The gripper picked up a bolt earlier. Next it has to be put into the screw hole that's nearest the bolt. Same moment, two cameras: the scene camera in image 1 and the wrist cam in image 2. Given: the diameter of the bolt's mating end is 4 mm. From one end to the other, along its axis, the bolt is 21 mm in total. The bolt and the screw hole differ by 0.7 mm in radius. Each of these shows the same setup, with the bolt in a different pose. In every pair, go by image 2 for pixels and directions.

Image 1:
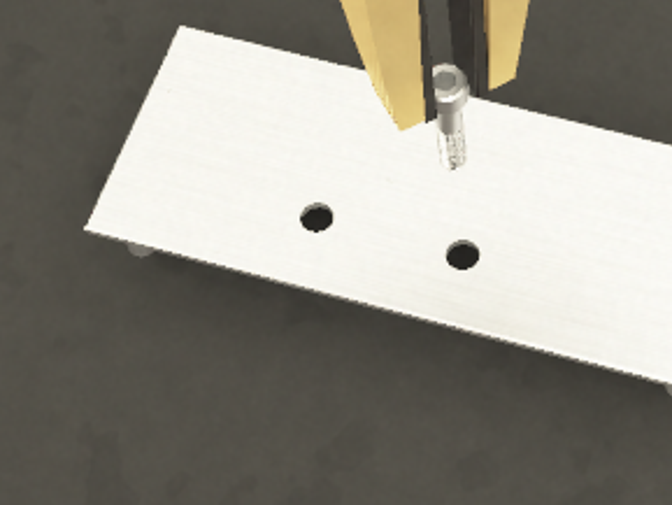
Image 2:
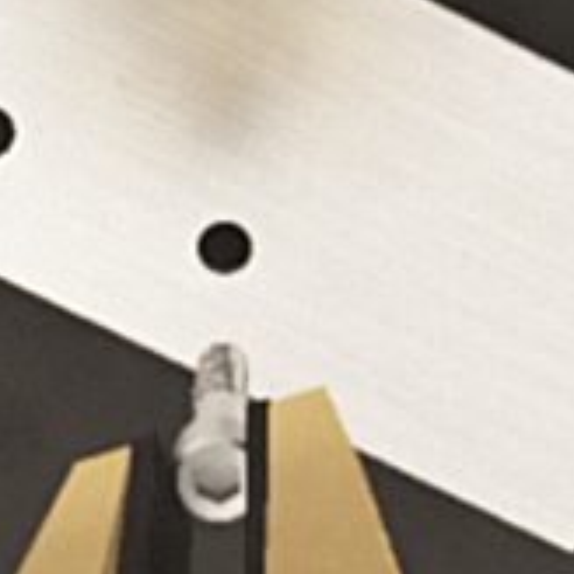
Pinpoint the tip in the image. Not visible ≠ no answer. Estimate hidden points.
(222, 364)

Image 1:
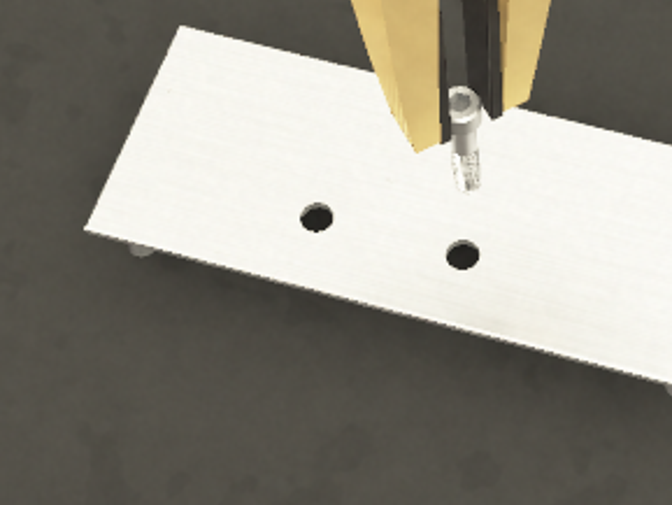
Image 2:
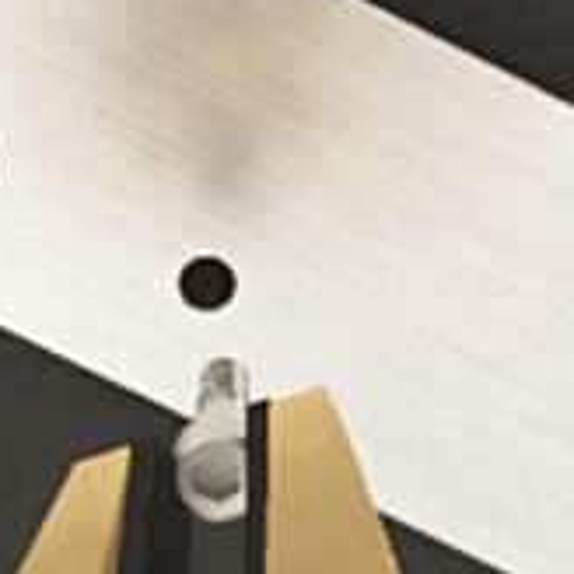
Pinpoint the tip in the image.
(224, 380)

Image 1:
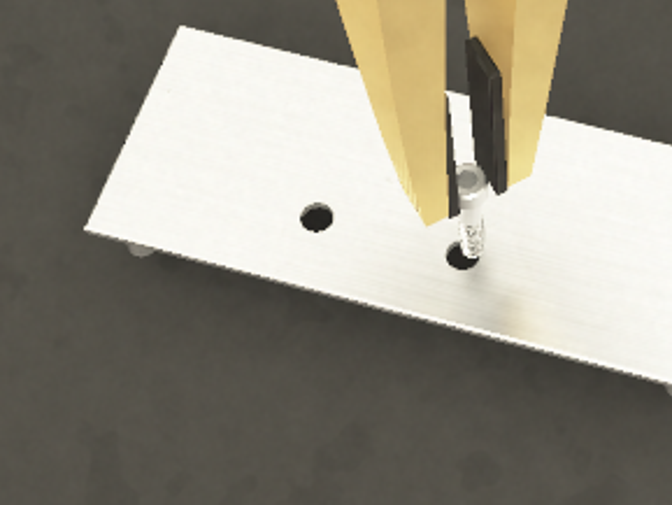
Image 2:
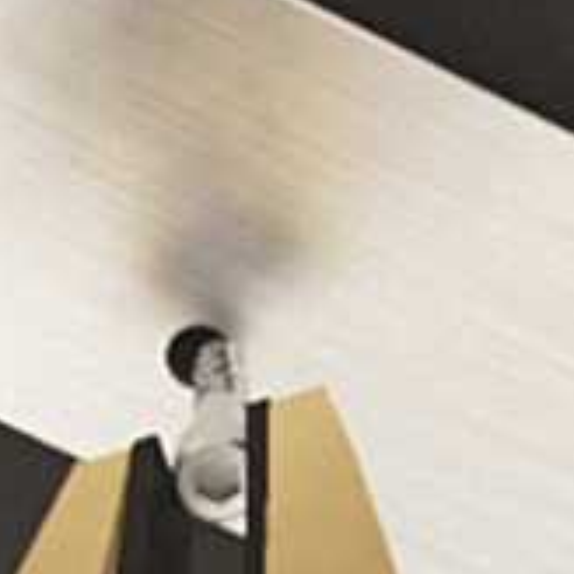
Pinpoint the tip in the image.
(221, 364)
